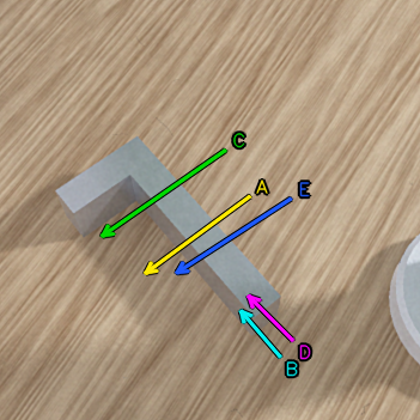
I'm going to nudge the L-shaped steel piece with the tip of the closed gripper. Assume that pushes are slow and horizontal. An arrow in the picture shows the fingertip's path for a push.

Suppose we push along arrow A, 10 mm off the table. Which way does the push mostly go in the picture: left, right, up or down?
left

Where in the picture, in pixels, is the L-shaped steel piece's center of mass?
(170, 224)

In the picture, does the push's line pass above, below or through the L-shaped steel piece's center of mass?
Below it

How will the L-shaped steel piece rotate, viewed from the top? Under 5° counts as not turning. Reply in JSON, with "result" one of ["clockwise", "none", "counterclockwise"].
{"result": "clockwise"}
